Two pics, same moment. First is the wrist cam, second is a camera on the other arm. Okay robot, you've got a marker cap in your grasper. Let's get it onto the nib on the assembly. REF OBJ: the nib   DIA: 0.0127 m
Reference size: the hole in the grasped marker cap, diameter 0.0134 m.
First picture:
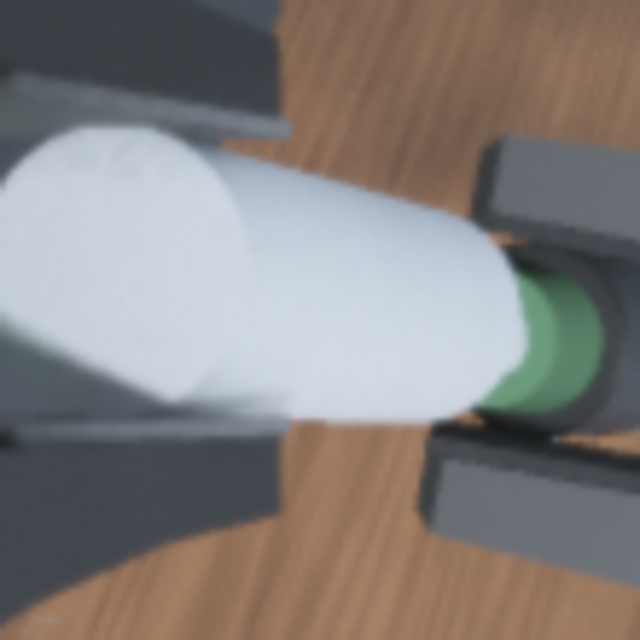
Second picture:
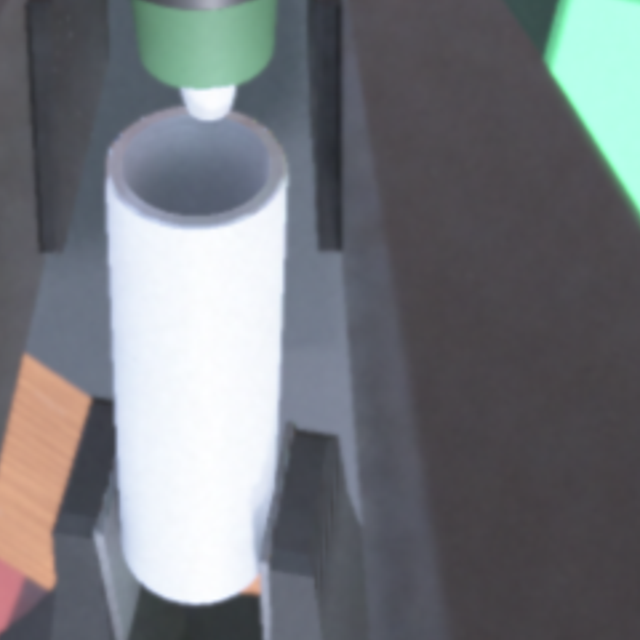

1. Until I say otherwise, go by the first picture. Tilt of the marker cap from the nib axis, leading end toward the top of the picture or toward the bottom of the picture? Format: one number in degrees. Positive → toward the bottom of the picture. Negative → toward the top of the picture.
2
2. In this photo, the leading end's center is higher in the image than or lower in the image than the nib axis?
higher
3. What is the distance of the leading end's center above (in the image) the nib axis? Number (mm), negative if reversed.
1.5
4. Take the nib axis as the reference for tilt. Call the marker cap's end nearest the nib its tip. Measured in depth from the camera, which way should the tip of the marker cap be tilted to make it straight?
Toward the camera
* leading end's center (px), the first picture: (419, 315)
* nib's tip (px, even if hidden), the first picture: (461, 337)
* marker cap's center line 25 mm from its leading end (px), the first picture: (299, 298)
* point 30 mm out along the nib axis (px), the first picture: (307, 331)
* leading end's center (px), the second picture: (196, 163)
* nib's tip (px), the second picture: (208, 104)
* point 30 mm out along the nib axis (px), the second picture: (219, 332)
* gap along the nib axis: 7.9 mm
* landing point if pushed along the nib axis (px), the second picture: (192, 98)
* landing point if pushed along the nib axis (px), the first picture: (455, 317)
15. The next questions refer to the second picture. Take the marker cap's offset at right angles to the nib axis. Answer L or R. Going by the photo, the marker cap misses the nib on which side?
L
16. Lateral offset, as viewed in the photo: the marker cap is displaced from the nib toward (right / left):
Left
